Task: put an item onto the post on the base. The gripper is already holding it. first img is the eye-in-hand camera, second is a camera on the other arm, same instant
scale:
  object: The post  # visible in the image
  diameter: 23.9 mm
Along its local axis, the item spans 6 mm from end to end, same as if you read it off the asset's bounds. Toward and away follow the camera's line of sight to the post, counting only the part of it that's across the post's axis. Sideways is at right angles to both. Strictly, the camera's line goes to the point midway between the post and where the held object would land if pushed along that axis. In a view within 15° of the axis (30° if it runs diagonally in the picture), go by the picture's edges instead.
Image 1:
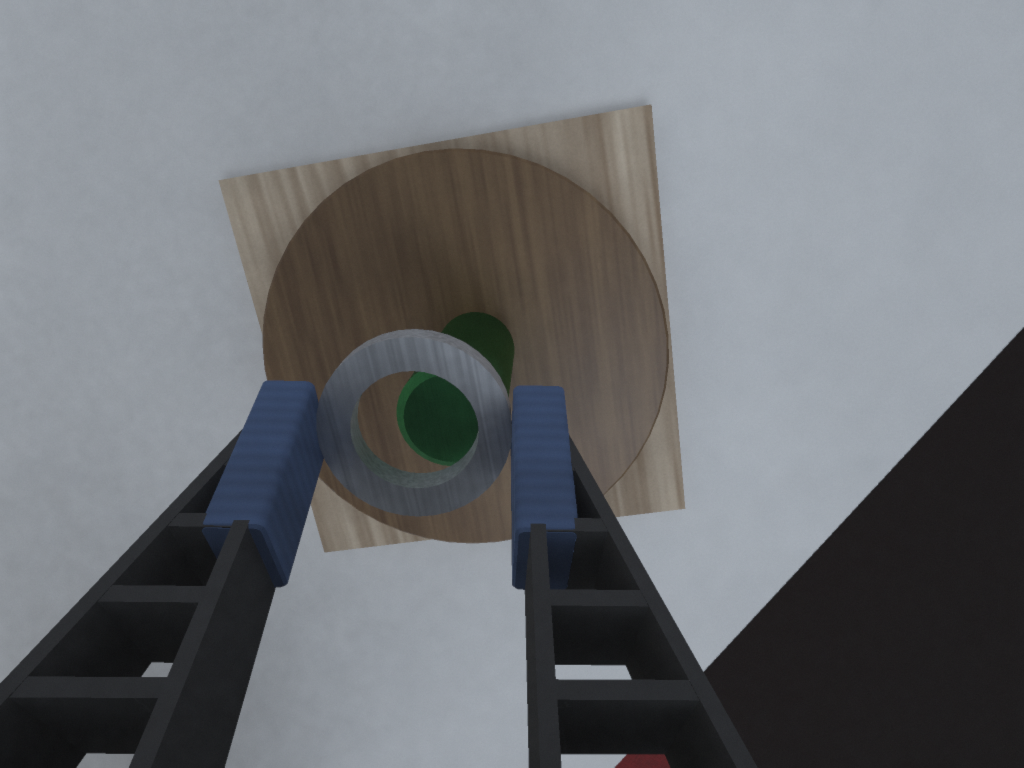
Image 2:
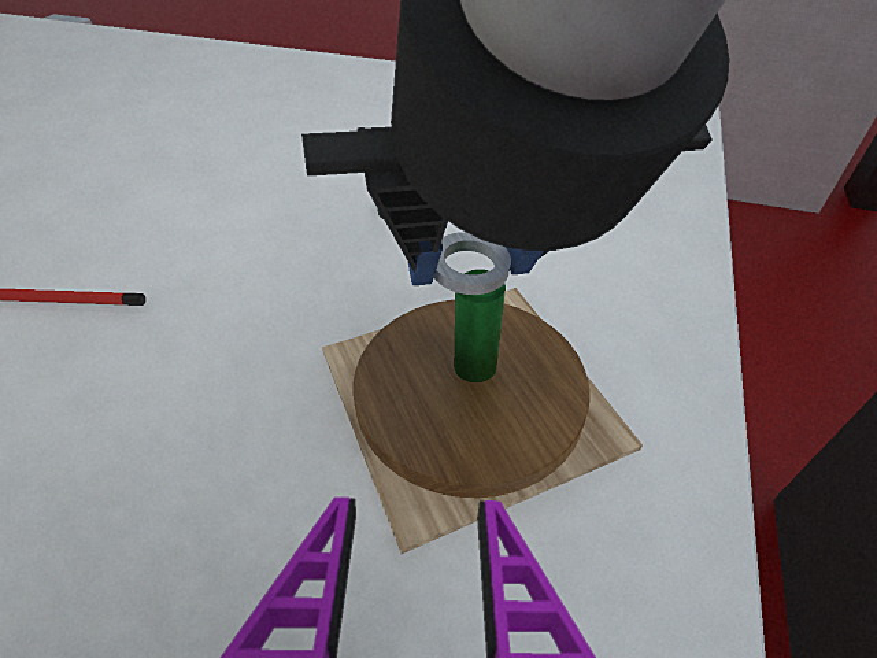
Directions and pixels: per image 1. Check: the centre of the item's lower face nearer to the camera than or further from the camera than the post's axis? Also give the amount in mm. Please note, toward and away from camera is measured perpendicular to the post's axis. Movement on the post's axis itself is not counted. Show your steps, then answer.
Image 1: leading end at (418, 418), post at (449, 419)
Image 2: leading end at (469, 267), post at (480, 282)
Let g be the gap along the axis, d the offset away from image 1's camera, and s the offset to the right in image 1
s ≈ -5.9 mm
In image 1 it looks 2.1 mm out along the axis: 0.38 g + 0.92 d + 0.06 s = 2.1
In image 2 it looks 6.7 mm out along the axis: 0.76 g - 0.65 d - 0.05 s = 6.7
Solving: g = 7.9 mm, d = -0.6 mm
Answer: Nearer, 0.6 mm
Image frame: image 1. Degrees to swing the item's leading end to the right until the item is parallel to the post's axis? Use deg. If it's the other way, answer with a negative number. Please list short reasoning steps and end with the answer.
Leading end at (418, 418)
10 mm back along its center line: (412, 439)
If it were straight, that would be at (408, 437)
The difference has a component of 3.7 px to the right
At about 5.44 px/mm, that's 3.7 / 5.44 = 0.7 mm
Its back end leans asin(0.7 / 10) = 4° that way, so its leading end points to the left
Answer: 4
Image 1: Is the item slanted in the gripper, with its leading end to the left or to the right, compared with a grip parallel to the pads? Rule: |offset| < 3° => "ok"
ok
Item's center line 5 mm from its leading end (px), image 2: (470, 259)
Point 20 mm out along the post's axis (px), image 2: (482, 248)
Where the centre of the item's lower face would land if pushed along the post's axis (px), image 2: (468, 280)
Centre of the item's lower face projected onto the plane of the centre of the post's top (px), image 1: (425, 405)
